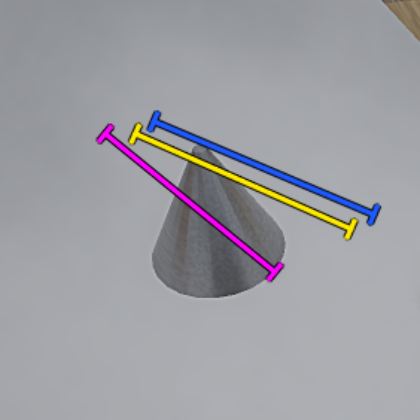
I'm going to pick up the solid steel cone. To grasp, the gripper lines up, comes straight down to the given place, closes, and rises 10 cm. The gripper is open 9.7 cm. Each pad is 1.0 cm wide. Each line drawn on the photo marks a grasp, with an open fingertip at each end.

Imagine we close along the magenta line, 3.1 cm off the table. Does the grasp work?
No
